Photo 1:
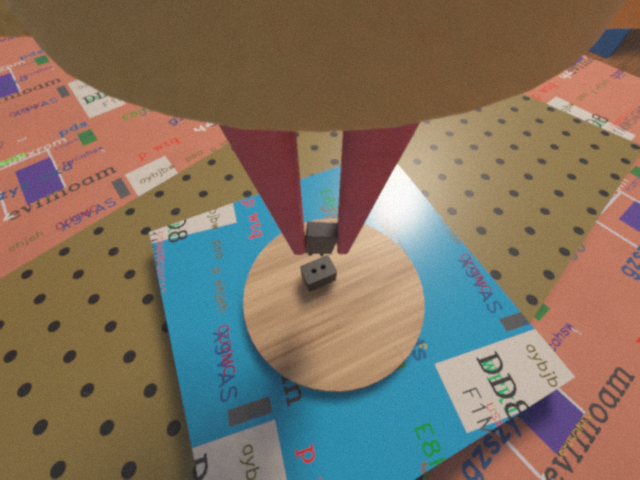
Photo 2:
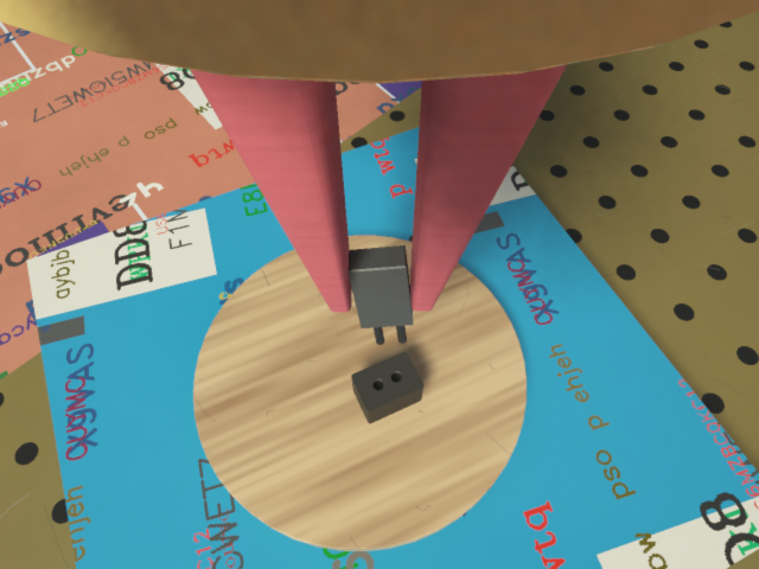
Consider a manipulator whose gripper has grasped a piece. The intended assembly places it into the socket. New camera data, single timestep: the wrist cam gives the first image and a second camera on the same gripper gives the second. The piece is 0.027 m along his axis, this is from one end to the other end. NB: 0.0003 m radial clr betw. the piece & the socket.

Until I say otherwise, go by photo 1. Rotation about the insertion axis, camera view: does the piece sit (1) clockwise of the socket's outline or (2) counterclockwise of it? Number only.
1
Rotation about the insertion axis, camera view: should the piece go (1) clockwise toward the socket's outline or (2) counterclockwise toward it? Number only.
2
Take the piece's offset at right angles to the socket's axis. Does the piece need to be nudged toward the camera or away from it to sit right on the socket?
Away from it
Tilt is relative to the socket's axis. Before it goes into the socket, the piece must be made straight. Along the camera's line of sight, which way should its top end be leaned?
Away from the camera
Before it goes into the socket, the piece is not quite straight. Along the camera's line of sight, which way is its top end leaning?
Toward the camera
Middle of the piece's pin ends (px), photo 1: (315, 254)
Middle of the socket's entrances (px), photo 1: (318, 269)
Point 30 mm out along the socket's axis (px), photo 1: (317, 237)
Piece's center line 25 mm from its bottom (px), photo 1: (322, 232)
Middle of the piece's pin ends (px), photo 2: (391, 340)
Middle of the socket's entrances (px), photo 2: (387, 380)
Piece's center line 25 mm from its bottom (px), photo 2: (378, 266)
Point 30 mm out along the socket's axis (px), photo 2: (387, 327)
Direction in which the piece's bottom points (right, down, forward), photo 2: [0.12, 0.66, 0.74]
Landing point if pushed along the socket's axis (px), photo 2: (390, 373)
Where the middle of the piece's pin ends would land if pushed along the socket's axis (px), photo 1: (316, 272)
